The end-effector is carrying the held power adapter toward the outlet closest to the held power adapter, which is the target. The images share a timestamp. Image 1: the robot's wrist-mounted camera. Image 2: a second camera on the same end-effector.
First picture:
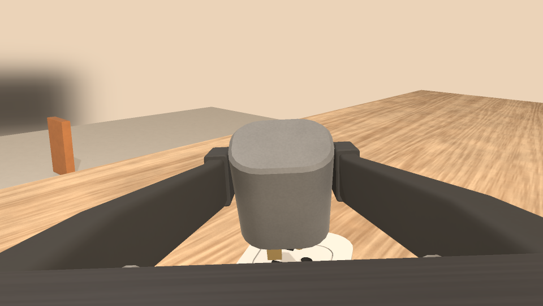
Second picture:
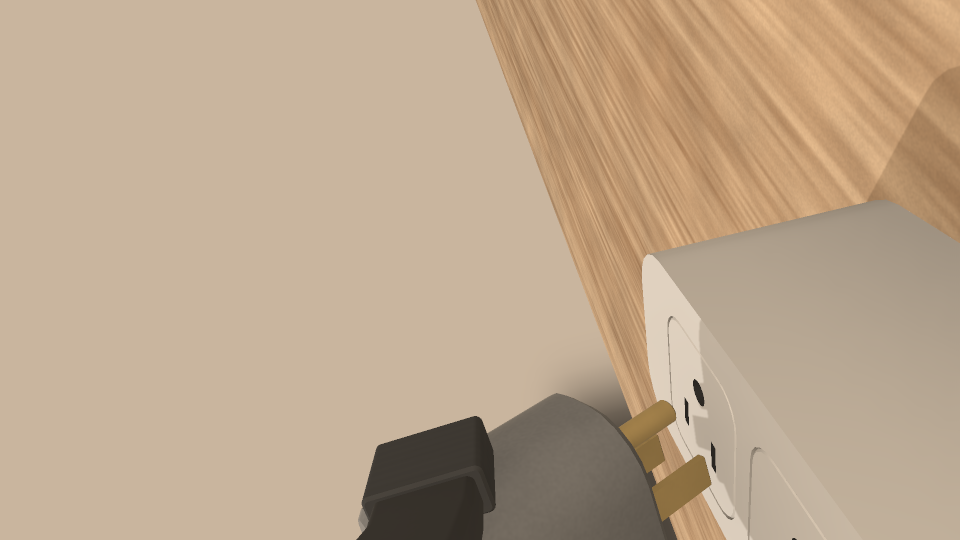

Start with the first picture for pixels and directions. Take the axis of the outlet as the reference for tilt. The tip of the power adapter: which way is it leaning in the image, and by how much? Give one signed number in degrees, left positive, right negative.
-3.9°
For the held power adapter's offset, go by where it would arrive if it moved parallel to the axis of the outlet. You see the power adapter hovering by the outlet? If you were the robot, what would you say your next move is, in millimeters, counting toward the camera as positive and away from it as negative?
+1 mm
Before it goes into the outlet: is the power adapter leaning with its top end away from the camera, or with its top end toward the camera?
toward
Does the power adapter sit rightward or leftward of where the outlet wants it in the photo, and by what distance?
Leftward, 4 mm
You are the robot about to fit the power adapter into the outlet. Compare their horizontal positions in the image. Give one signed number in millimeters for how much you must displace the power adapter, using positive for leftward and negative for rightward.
-4 mm
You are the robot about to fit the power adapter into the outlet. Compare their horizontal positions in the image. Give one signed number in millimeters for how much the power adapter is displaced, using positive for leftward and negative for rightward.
+4 mm
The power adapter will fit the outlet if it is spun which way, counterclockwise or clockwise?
clockwise
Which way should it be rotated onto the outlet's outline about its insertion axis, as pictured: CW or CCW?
CW
